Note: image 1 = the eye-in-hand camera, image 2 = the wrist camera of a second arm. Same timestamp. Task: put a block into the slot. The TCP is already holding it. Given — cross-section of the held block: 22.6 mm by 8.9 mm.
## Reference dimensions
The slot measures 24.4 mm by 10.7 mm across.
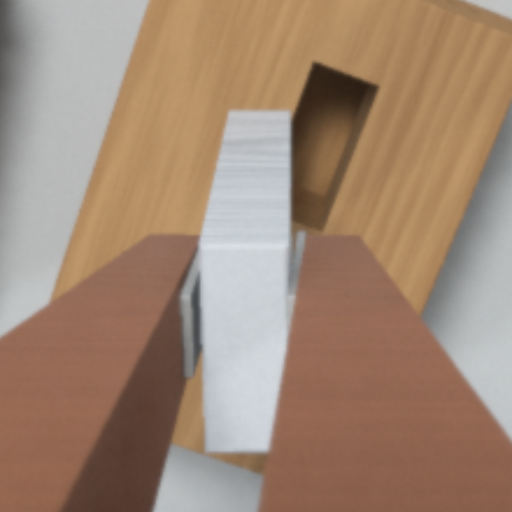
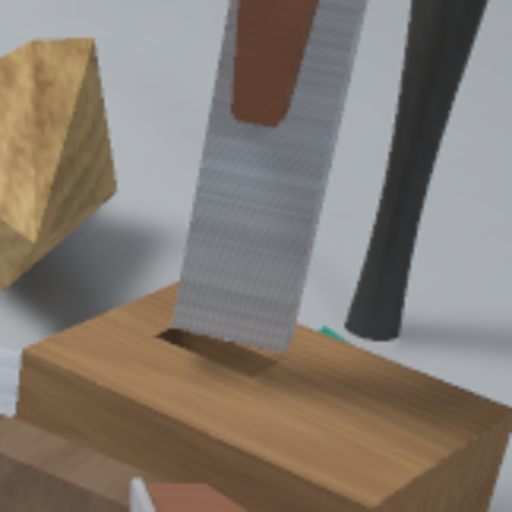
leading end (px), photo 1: (261, 185)
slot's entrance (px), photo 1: (318, 148)
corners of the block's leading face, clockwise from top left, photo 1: (229, 110), (290, 110), (291, 258), (232, 259)
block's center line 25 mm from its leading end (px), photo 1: (256, 233)
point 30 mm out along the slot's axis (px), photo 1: (312, 196)
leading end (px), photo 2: (231, 333)
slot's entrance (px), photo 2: (216, 349)
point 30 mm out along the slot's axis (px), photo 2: (240, 210)
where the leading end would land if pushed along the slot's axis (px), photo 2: (225, 369)
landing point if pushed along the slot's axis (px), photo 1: (264, 173)
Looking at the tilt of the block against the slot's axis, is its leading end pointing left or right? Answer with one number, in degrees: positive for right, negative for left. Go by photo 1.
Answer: -2
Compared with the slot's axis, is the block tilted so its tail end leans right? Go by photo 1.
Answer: yes
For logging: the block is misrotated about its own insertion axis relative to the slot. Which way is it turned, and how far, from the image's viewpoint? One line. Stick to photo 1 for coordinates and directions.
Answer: counterclockwise 21 degrees
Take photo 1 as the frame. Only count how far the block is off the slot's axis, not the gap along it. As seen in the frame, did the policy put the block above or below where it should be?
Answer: Below
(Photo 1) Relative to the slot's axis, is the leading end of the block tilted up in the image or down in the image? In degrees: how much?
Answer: 1 deg up
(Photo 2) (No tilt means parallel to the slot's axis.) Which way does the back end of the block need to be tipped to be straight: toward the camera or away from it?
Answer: The back end needs to be tipped toward the camera.
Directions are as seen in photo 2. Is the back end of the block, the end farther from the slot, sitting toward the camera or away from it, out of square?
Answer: Away from it
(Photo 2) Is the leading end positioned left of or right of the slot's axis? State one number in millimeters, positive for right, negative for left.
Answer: 2.6
